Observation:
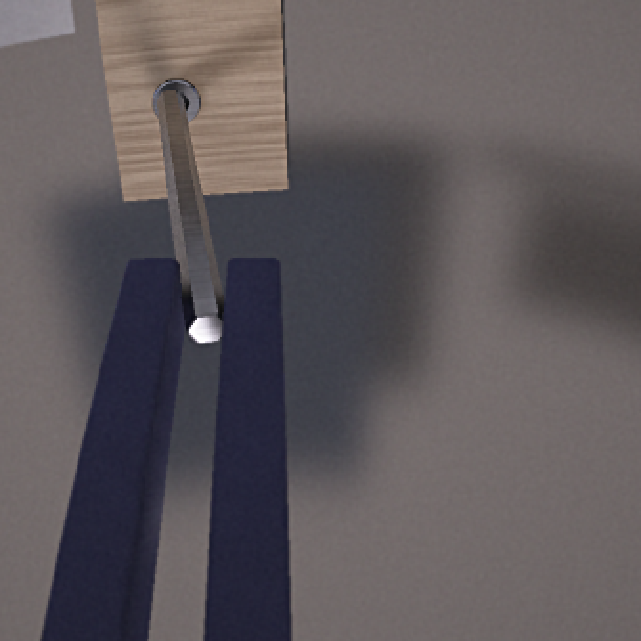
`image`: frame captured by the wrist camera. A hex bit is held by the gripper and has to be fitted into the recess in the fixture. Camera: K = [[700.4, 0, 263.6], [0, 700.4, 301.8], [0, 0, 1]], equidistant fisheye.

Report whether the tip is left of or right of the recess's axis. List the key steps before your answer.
Tip at (169, 100), recess at (176, 104)
Gap along the axis ≈ 2.2 mm
Pushed straight in, it lands at (170, 97)
Its miss has a component of 7.0 px left
Scale that way ≈ 4.3 px/mm
Offset = 7.0 / 4.3 = 1.6 mm
Answer: left
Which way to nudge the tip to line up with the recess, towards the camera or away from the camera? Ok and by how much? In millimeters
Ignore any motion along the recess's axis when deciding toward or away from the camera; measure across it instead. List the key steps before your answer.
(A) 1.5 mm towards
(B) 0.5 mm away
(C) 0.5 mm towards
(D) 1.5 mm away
Tip at (169, 100), recess at (176, 104)
Gap along the axis ≈ 2.2 mm
Pushed straight in, it lands at (170, 97)
Its miss has a component of 6.0 px towards the camera
Scale that way ≈ 4.03 px/mm
Offset = 6.0 / 4.03 = 1.5 mm
Answer: D
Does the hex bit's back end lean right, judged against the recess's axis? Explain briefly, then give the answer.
Tip at (169, 100)
50 mm back along its center line: (188, 217)
If it were straight, that would be at (149, 200)
The difference has a component of 41.5 px right
At about 5.98 px/mm, that's 41.5 / 5.98 = 6.9 mm
Its back end leans asin(6.9 / 50) = 8° that way, so its tip points left
Answer: yes
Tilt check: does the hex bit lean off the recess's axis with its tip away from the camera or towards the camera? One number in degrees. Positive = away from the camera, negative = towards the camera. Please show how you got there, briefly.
If it were straight, the hex bit would be seen about 20° from end-on
It's seen about 23° from end-on
Its back end leans 23 - 20 = 3° away from the camera, so its tip points towards the camera
Answer: -3
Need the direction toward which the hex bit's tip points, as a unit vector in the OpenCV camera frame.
[-0.18, -0.64, 0.75]
